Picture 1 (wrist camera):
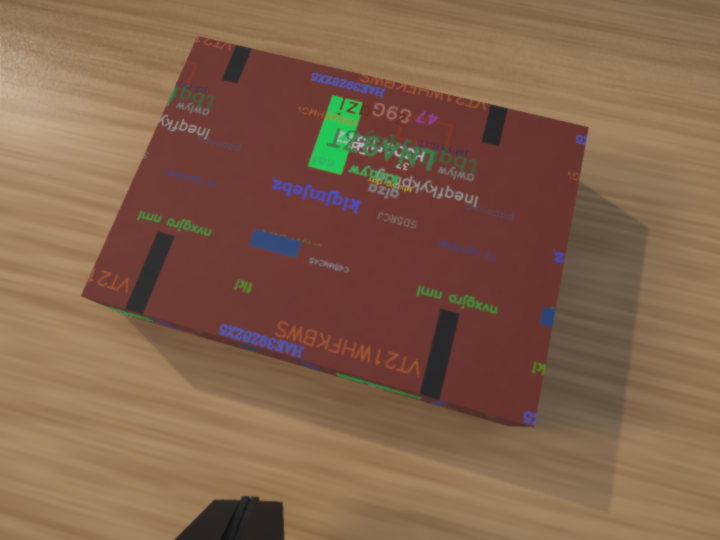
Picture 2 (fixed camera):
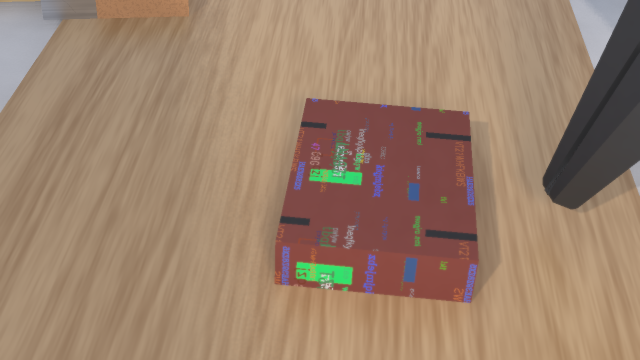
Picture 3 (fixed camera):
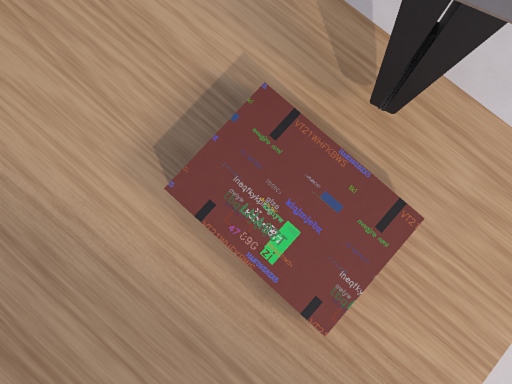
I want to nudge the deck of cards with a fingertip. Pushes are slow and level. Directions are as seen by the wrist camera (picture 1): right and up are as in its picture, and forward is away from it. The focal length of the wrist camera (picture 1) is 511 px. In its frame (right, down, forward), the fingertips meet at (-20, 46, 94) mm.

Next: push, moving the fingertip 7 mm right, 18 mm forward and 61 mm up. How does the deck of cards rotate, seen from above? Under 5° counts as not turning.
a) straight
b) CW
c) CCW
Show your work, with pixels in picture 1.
The push goes from (251, 520) to (298, 203).
In picture 1, it goes mostly up.
The center of mass is at (347, 224). Projected to the push's height, it's at (346, 217).
The push's line passes left of the center of mass.
Pushing up, left of the center of mass, turns it clockwise.
Answer: b
